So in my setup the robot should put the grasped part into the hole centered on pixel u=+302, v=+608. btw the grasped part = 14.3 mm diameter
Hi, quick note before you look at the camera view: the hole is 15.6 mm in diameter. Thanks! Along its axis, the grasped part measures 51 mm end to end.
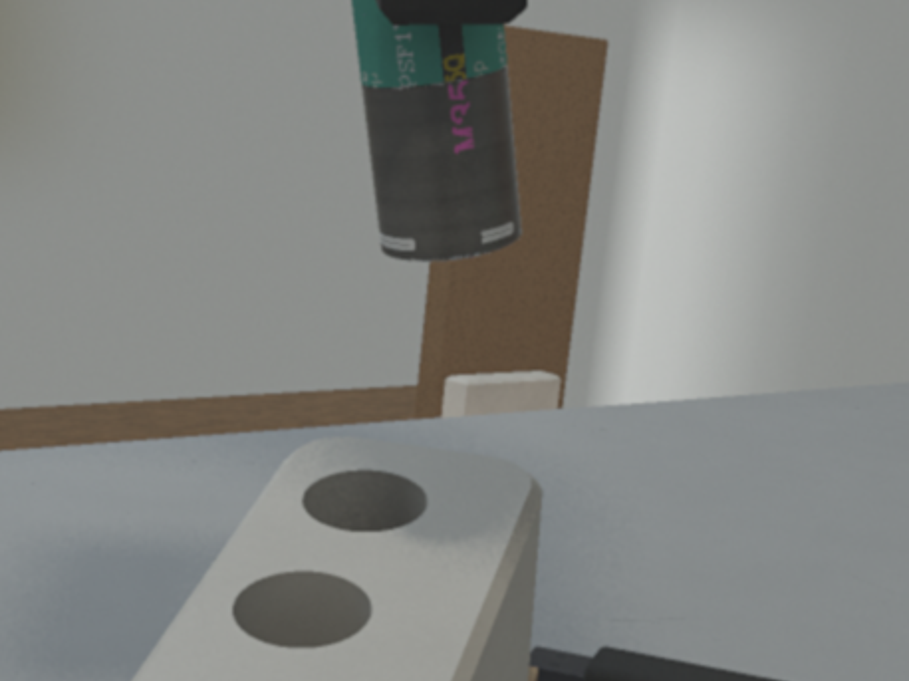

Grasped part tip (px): (451, 244)
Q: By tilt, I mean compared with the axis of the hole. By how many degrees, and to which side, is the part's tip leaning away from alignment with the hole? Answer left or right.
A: 8 degrees, right
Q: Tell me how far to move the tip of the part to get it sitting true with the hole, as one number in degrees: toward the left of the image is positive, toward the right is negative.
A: 8°
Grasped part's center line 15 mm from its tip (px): (435, 93)
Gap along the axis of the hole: 40.3 mm
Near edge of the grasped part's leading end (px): (453, 261)
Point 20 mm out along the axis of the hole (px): (300, 449)
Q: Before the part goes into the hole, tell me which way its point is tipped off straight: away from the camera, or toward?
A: Toward
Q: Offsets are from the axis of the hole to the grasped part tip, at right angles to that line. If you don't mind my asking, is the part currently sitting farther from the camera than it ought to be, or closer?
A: farther
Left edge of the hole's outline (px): (232, 607)
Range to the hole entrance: 18.1 cm
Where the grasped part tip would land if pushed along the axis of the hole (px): (438, 578)
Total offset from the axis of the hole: 16.6 mm
